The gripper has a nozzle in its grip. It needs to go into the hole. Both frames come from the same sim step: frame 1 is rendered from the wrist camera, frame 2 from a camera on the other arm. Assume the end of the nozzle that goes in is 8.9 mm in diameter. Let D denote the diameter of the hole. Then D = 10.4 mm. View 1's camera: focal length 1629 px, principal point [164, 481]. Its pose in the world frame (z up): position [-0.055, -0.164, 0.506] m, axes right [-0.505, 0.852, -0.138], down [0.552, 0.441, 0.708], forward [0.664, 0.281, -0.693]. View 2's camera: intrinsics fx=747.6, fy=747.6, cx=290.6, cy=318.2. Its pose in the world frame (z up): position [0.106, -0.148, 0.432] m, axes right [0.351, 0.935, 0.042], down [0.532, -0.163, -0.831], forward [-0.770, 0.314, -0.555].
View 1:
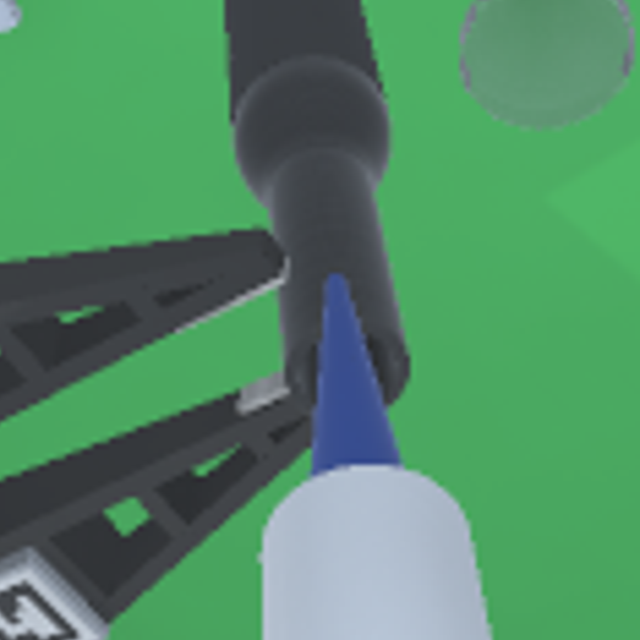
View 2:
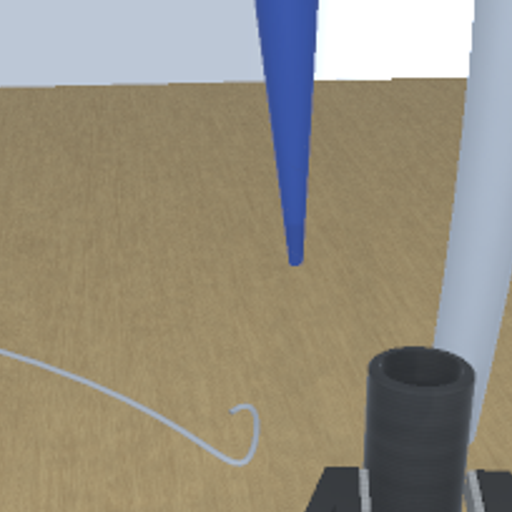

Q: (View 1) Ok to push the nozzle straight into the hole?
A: Not yet. Move the nozzle 17.5 mm farther from the camera. Then guide it straight in.
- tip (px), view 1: [335, 282]
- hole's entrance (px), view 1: [347, 373]
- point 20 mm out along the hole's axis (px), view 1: [364, 487]
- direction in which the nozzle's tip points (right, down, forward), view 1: [0.03, -0.58, 0.82]
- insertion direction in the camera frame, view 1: [0.01, -0.60, 0.80]
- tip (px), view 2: [296, 263]
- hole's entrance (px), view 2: [421, 367]
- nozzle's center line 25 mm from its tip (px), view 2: [288, 58]
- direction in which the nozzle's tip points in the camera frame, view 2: [0.04, 0.92, 0.38]
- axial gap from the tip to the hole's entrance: 10.9 mm
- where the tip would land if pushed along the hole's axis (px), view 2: [295, 340]
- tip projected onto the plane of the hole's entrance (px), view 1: [327, 227]
